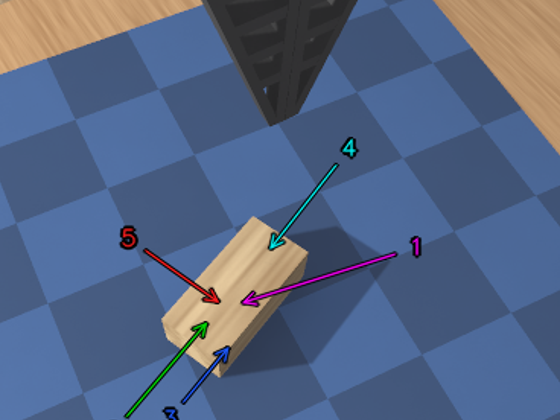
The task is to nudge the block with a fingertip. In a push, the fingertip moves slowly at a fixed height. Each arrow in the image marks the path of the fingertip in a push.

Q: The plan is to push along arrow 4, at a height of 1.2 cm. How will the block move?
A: It slides along with almost no turn.

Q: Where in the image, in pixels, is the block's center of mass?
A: [236, 296]

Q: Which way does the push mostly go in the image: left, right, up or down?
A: down
